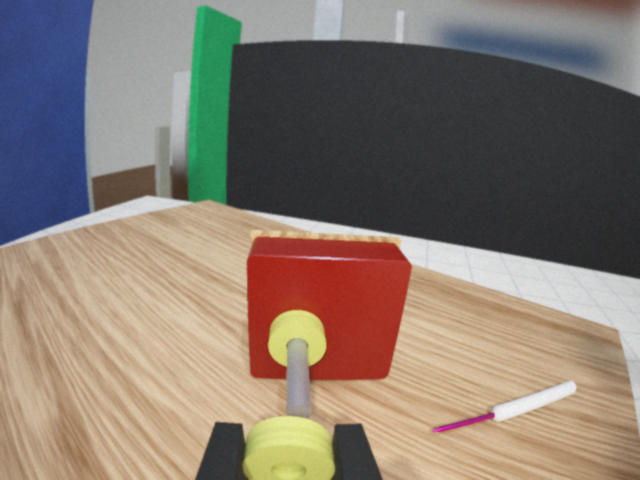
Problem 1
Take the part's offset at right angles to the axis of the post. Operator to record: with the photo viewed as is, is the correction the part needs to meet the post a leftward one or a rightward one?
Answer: Rightward
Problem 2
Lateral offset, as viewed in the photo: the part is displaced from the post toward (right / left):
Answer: Left
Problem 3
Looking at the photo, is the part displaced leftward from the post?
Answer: Yes
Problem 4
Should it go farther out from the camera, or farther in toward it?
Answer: Farther out from the camera, 5.5 mm.
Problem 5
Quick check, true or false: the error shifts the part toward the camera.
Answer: True
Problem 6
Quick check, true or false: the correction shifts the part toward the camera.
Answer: False
